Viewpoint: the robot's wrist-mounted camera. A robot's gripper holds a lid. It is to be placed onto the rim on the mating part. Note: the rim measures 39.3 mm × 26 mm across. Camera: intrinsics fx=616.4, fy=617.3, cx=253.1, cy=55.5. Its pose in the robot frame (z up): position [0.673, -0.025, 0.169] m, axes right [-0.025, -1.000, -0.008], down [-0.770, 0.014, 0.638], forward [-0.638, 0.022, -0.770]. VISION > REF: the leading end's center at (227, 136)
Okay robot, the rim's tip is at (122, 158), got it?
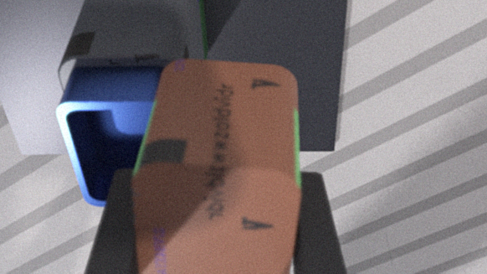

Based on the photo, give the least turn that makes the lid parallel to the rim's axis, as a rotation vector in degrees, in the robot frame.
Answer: [2, -6, 0]
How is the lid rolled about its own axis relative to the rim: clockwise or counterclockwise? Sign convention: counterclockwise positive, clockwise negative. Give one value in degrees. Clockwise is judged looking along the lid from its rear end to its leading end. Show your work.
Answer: Across its leading end, its midline runs from (163, 132) to (291, 141)
Matched to the rim, that would run from (163, 136) to (291, 137)
So it's rolled about 4° clockwise
So: -4
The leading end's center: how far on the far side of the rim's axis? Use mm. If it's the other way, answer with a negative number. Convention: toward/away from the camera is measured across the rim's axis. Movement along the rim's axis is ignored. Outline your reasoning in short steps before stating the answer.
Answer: Leading end at (227, 136), rim at (122, 158)
Gap along the axis ≈ 2.6 mm
Pushed straight on, it lands at (227, 128)
Its miss has a component of 42.8 px closer to the camera
Scale that way ≈ 2.75 px/mm
Offset = 42.8 / 2.75 = 15.6 mm
So: -15.6
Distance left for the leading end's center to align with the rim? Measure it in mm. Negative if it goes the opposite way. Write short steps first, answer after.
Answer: Leading end at (227, 136), rim at (122, 158)
Gap along the axis ≈ 2.6 mm
Pushed straight on, it lands at (227, 128)
Its miss has a component of 99.8 px right
Scale that way ≈ 4.09 px/mm
Offset = 99.8 / 4.09 = 24.4 mm
So: 24.4
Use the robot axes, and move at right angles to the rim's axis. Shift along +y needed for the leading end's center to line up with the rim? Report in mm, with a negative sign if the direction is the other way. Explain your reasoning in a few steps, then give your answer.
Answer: Move right ≈ -24.4 mm, along [-0.20, -0.98, 0.00]
Move farther from the camera ≈ 15.6 mm, along [-0.98, 0.20, 0.00]
y: -24.4 × -0.98 + 15.6 × 0.2 = 27.0 mm
So: 27.0
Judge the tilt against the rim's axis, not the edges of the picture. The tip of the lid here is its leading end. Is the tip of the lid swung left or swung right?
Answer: It's swung right.
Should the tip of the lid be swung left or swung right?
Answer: It should be swung left.
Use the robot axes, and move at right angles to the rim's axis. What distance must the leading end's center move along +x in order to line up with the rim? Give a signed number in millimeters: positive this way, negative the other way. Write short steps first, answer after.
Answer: Move right ≈ -24.4 mm, along [-0.20, -0.98, 0.00]
Move farther from the camera ≈ 15.6 mm, along [-0.98, 0.20, 0.00]
x: -24.4 × -0.2 + 15.6 × -0.98 = -10.4 mm
So: -10.4
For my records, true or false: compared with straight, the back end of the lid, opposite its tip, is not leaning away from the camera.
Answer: True
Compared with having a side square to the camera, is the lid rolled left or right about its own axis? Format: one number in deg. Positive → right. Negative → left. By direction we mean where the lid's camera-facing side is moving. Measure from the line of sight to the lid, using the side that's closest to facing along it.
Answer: -3
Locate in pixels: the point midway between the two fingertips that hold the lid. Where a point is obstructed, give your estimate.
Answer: (219, 182)
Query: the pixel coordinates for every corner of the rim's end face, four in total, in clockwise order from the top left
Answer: (53, 102), (164, 101), (181, 206), (86, 207)
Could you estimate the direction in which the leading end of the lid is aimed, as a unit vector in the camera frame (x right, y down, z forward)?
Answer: [0.04, -0.56, 0.83]
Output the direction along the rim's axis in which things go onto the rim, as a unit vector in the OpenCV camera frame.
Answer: [0.01, -0.64, 0.77]
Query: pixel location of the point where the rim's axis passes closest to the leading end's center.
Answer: (120, 166)
